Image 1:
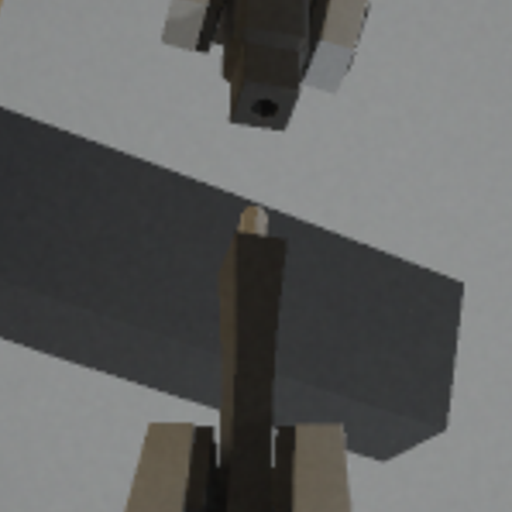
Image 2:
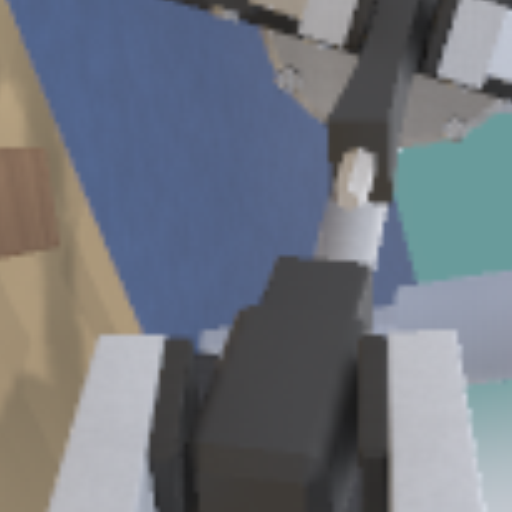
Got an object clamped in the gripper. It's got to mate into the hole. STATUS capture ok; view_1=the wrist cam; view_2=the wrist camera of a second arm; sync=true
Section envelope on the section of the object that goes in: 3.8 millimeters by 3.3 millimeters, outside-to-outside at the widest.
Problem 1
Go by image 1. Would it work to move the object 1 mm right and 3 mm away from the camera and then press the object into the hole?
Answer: Yes. It's already straight, so go ahead.
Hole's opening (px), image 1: (264, 108)
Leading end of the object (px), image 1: (253, 210)
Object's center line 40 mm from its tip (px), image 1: (243, 491)
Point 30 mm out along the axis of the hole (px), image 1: (262, 277)
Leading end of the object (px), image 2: (348, 200)
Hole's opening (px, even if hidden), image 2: (326, 298)
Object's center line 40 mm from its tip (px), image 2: (401, 22)
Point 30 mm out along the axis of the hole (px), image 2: (379, 136)
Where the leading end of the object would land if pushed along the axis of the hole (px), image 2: (307, 323)
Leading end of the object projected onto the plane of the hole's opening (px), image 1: (256, 92)

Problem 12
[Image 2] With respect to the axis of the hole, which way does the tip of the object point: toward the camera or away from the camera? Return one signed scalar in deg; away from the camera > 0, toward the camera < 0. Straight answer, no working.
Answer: 1
